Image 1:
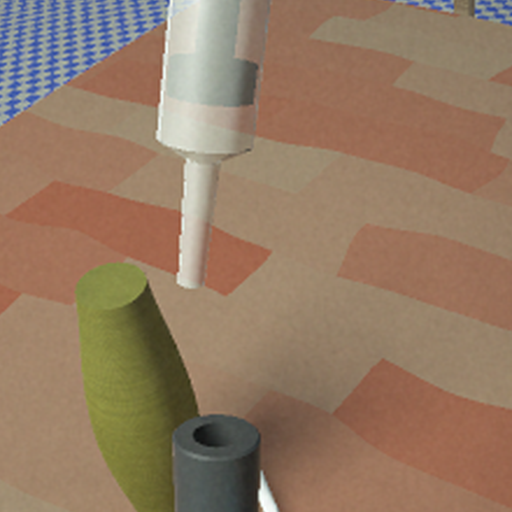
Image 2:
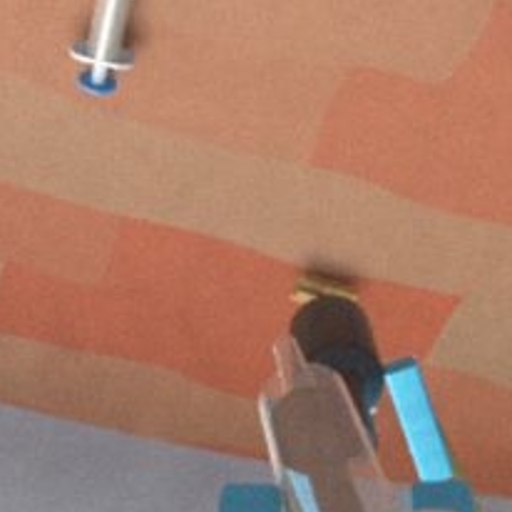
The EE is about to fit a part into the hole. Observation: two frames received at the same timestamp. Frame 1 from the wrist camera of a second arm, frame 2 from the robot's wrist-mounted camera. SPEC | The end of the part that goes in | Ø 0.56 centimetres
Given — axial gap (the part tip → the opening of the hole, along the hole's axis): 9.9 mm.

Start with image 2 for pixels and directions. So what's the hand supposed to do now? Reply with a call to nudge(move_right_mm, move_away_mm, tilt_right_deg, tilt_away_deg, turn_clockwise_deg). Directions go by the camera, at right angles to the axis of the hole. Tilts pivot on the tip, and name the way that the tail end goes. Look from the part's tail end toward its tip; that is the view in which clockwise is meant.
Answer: nudge(10.6, 31.4, -6, 0, 0)
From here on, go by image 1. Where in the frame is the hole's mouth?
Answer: [216, 434]
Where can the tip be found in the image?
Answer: [191, 283]
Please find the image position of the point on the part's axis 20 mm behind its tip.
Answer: [202, 168]
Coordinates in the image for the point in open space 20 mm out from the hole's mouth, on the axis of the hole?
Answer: [215, 301]
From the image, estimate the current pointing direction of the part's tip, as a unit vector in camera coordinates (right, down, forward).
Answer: [-0.11, 0.91, 0.39]
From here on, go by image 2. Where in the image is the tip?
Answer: [285, 344]
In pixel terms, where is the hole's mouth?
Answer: [350, 445]
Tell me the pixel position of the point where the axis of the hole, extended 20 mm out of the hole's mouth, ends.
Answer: [360, 496]
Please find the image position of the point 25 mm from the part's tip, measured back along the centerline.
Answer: [304, 403]
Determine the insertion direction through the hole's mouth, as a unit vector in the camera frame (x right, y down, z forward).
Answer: [-0.13, -0.24, 0.96]
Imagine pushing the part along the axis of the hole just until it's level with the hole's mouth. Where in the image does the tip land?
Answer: [283, 323]
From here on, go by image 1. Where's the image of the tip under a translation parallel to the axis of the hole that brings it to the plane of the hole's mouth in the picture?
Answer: [192, 337]
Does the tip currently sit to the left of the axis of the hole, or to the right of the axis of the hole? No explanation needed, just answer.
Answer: Left
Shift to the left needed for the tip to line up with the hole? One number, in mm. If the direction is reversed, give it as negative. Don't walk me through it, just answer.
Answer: -4
